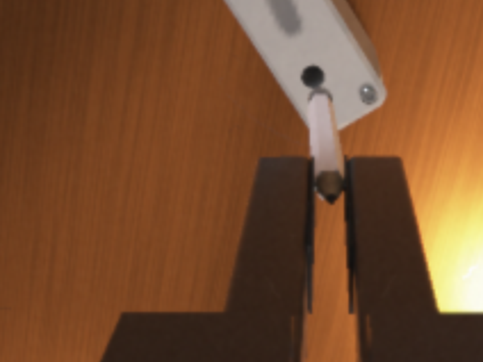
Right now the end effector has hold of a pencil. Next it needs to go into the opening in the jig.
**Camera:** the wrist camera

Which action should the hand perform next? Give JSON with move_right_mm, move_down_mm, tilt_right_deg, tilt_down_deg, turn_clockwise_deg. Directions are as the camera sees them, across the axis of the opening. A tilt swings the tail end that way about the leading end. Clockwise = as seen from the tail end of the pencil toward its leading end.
{"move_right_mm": -2.4, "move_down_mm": -1.6, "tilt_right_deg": -2, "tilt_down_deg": 3, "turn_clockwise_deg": 0}
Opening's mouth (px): (313, 76)
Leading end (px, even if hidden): (320, 98)
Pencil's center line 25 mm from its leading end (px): (322, 118)
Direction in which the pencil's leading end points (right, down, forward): [-0.02, -0.26, 0.97]
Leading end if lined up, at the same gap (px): (312, 92)
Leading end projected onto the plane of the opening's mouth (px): (320, 81)
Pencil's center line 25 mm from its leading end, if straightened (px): (319, 123)
